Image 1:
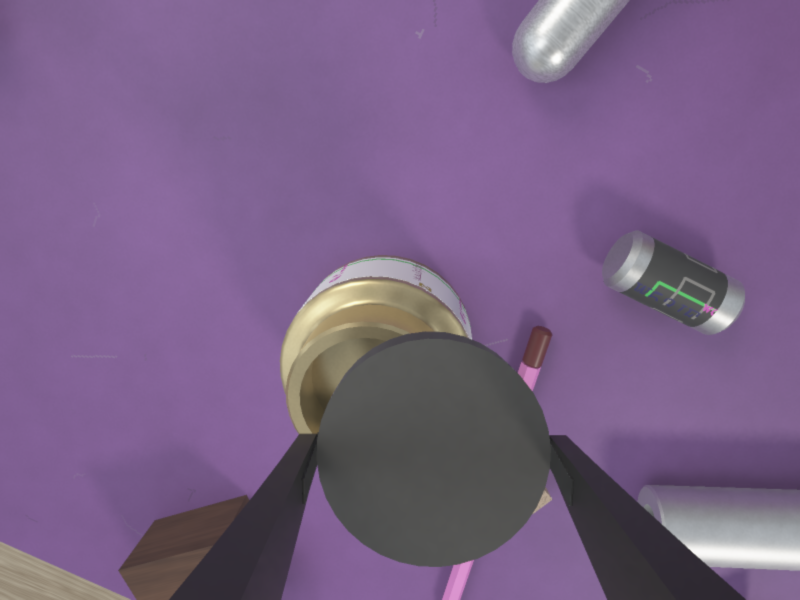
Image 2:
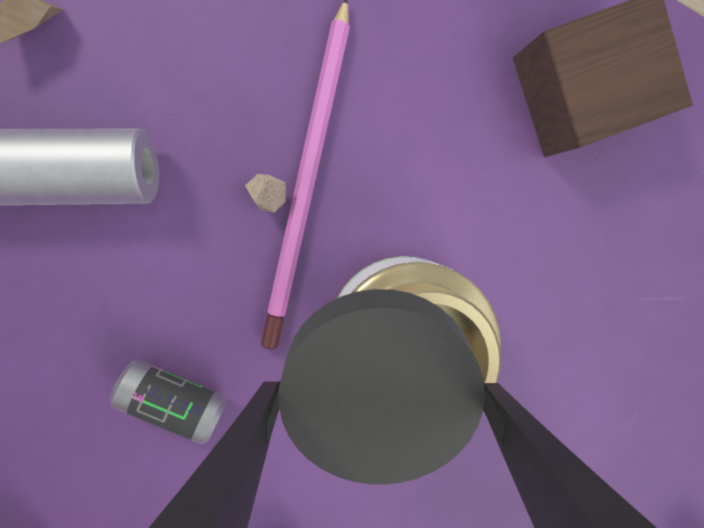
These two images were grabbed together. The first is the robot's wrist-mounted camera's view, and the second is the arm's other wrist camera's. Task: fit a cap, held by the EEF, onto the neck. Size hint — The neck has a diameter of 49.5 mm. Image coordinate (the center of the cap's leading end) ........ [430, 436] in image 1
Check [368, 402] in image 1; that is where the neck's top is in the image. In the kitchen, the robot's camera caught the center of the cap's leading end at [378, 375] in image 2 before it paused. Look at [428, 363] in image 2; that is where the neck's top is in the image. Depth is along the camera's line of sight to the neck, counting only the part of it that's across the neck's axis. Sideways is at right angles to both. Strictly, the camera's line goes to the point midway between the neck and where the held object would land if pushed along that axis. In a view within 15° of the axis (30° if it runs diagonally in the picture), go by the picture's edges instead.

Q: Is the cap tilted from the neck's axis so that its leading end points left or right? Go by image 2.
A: right
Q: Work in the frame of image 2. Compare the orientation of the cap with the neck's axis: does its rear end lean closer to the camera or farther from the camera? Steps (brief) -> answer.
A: Leading end at [378, 375]
10 mm back along its center line: [380, 395]
If it were straight, that would be at [383, 387]
The difference has a component of 6.0 px farther from the camera
At about 3.48 px/mm, that's 6.0 / 3.48 = 1.7 mm
Its rear end leans asin(1.7 / 10) = 10° that way, so its leading end points closer to the camera
=> farther
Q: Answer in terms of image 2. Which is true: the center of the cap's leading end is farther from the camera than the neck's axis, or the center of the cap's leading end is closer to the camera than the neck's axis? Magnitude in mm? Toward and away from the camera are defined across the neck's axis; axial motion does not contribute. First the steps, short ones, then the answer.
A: Image 2: leading end at [378, 375], neck at [428, 363]
Image 1: leading end at [430, 436], neck at [368, 402]
Let g be the gap along the axis, d the offset away from image 2's camera, and s the offset to the right in image 2
s ≈ -15.4 mm
In image 2 it looks -5.9 mm out along the axis: 0.36 g + 0.92 d + 0.12 s = -5.9
In image 1 it looks 4.2 mm out along the axis: 0.49 g - 0.63 d + 0.6 s = 4.2
Solving: g = 14.5 mm, d = -10.1 mm
=> closer, 10.1 mm
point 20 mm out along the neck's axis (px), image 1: [358, 441]
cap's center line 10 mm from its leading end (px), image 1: [432, 450]
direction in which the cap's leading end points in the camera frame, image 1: [0.01, -0.08, 1.00]
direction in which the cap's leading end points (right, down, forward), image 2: [0.00, -0.32, 0.95]
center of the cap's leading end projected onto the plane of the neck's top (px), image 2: [373, 361]
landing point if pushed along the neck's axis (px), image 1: [431, 408]
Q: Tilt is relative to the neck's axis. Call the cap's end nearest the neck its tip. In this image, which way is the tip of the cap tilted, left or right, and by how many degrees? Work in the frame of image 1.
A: Left, 2 degrees
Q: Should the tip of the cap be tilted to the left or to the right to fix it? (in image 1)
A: The tip should be tilted to the right.
